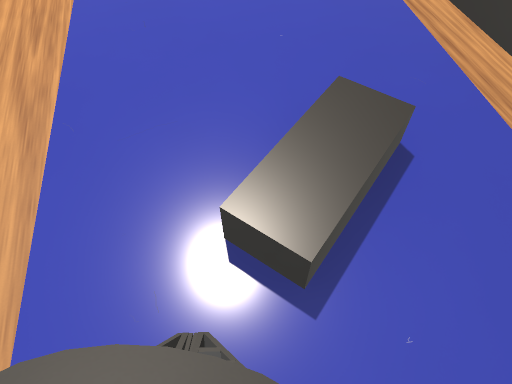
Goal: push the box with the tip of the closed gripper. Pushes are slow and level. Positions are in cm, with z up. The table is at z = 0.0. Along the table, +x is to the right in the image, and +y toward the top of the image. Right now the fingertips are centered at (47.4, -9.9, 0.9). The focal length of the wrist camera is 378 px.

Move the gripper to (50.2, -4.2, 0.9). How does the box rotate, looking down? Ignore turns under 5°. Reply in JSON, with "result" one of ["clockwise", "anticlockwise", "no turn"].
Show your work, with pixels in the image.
The push goes from (194, 343) to (271, 203).
In the image, it goes mostly up.
The center of mass is at (323, 169). Projected to the push's height, it's at (322, 173).
The push's line passes left of the center of mass.
Pushing up, left of the center of mass, turns it clockwise.
Answer: {"result": "clockwise"}
